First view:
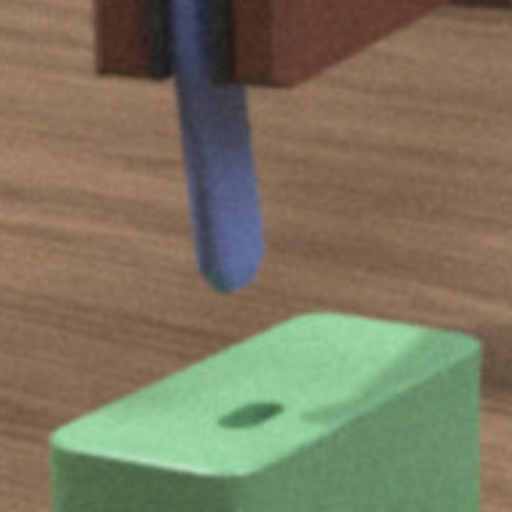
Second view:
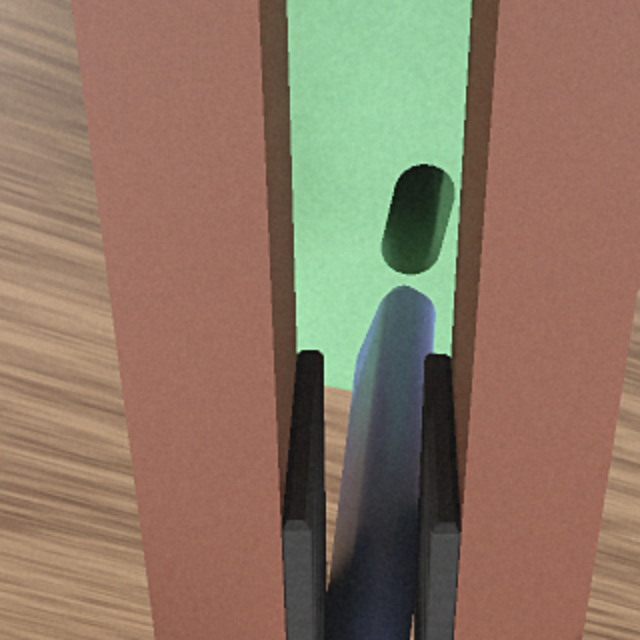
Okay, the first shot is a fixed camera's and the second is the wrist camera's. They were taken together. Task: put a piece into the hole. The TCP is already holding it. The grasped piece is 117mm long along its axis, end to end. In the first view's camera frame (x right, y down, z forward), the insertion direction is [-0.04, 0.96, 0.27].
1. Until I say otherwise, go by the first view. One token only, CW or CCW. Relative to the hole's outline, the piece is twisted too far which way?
CW
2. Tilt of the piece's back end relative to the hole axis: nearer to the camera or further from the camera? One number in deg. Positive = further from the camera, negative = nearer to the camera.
-4.3
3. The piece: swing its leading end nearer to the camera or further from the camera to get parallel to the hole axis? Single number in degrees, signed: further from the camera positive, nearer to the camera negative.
-4.3
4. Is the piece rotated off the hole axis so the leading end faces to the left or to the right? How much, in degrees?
Right, 5.3 degrees
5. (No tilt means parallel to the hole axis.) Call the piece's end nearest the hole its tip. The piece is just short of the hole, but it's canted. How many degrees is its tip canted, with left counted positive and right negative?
-5.3°
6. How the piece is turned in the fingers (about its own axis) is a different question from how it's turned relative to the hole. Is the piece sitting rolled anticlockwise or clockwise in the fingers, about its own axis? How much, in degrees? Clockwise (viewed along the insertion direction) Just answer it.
Clockwise, 18.4 degrees
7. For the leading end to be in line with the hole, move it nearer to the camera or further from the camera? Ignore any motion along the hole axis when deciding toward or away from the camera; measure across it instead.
Nearer
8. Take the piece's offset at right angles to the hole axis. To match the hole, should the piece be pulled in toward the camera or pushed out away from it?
Pulled in
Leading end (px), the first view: (234, 284)
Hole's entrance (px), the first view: (251, 415)
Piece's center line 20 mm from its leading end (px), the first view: (219, 158)
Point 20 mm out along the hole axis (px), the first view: (249, 289)
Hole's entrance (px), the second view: (417, 221)
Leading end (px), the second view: (397, 315)
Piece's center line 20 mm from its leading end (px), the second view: (384, 447)
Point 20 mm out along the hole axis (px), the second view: (420, 313)
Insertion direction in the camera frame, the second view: [-0.03, -0.68, 0.73]
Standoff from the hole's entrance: 20 mm
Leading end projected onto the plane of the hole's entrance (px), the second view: (396, 219)
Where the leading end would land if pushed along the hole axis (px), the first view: (236, 413)
